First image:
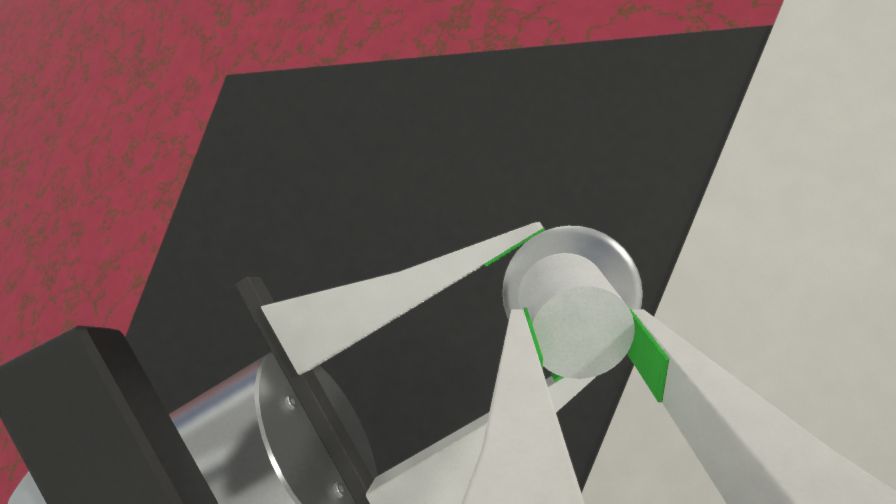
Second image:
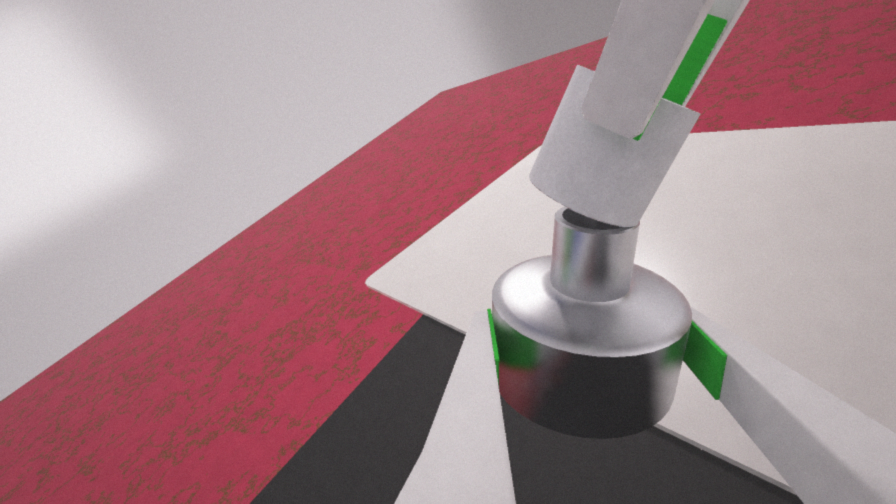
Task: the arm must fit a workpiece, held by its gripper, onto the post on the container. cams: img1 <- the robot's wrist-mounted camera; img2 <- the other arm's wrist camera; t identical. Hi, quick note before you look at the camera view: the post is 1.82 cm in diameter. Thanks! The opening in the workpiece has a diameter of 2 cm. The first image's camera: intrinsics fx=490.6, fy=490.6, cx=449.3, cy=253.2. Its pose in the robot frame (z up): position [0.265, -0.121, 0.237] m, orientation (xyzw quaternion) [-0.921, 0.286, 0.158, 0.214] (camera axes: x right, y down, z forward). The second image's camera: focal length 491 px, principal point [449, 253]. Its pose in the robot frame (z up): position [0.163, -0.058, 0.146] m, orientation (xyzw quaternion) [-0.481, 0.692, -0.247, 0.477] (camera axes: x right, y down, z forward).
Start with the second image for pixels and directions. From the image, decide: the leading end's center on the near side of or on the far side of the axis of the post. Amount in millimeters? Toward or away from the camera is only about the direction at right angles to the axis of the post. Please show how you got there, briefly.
Leading end at [582, 198], post at [596, 216]
Gap along the axis ≈ 4.8 mm
Pushed straight on, it lands at [580, 219]
Its miss has a component of 4.3 px to the near side
Scale that way ≈ 1.7 px/mm
Offset = 4.3 / 1.7 = 2.5 mm
Answer: near side, 2.5 mm
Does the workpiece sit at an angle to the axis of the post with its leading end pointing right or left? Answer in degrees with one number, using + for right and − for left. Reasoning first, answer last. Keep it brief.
Leading end at [582, 198]
10 mm back along its center line: [604, 155]
If it were straight, that would be at [586, 152]
The difference has a component of 17.4 px right
At about 5.06 px/mm, that's 17.4 / 5.06 = 3.4 mm
Its back end leans asin(3.4 / 10) = 20° that way, so its leading end points left
Answer: -20
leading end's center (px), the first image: [561, 293]
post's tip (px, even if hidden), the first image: [572, 301]
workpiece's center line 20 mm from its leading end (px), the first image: [578, 326]
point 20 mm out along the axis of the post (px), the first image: [576, 310]
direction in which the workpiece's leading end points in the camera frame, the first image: [0.01, -0.33, 0.94]
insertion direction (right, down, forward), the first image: [0.21, -0.03, 0.98]
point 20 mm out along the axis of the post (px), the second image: [607, 124]
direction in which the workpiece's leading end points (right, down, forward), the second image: [-0.33, 0.84, 0.42]
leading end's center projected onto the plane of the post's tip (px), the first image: [561, 292]
